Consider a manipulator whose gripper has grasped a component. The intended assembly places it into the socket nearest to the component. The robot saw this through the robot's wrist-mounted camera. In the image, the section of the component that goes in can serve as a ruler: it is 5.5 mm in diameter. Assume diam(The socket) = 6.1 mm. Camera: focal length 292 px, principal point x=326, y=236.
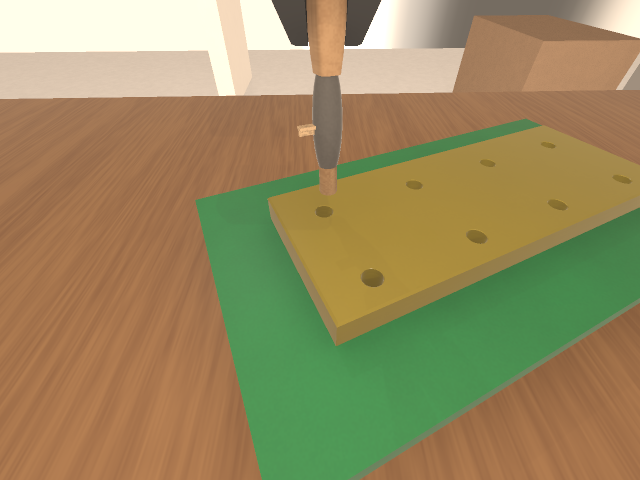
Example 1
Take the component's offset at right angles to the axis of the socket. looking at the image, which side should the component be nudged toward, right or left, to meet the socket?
left
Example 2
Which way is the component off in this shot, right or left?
It's off to the right.
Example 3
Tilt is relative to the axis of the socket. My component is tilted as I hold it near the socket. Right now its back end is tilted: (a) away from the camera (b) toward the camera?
a
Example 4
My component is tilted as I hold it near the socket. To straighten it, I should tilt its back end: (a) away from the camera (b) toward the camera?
b
